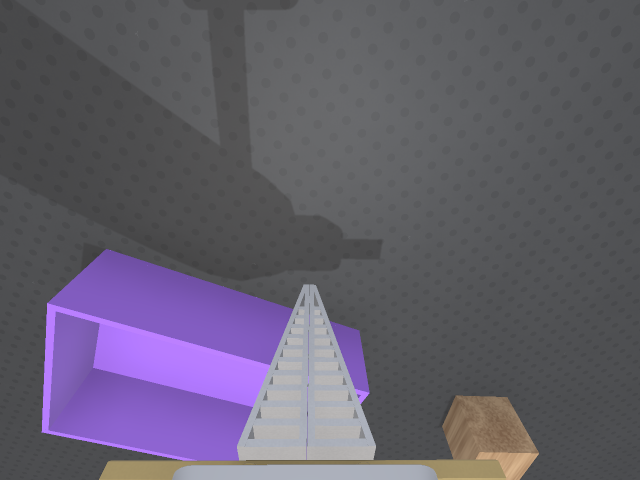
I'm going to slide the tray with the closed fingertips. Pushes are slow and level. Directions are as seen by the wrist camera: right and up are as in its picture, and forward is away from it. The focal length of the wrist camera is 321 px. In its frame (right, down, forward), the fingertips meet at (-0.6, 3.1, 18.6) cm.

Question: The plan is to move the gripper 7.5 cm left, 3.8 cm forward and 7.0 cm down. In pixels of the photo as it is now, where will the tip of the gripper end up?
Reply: (203, 385)

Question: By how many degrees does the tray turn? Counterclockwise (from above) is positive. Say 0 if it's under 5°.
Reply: 0

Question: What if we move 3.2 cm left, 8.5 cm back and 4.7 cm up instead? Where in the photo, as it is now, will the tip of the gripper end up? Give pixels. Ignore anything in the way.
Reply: (198, 188)

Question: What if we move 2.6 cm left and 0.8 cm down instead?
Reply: (265, 307)

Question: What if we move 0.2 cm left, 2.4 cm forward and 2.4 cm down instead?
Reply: (308, 324)
